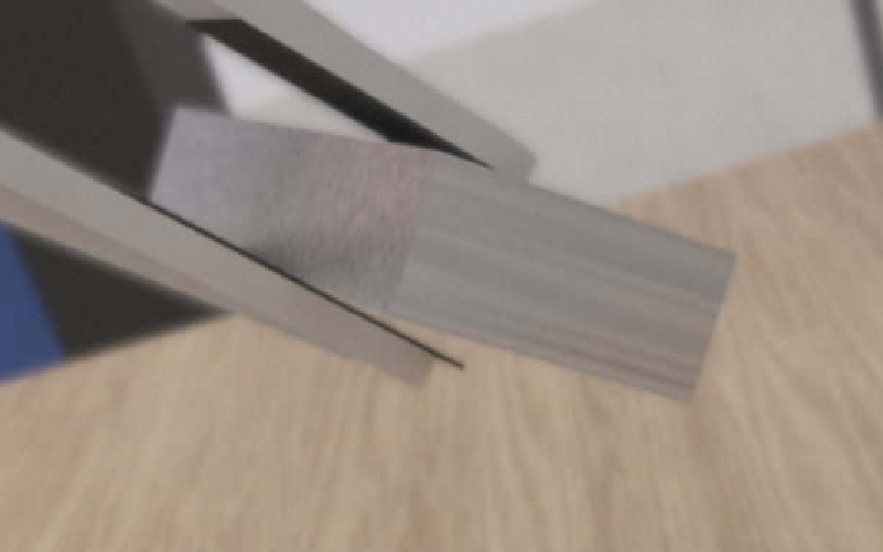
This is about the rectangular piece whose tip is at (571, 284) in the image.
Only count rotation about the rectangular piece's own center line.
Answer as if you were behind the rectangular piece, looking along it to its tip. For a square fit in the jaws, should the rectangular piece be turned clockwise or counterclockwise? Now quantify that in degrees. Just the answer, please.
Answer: Counterclockwise, 11°
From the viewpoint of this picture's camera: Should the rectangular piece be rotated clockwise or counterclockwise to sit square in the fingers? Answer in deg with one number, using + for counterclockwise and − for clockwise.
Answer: -11
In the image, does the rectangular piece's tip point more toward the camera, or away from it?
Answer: Toward
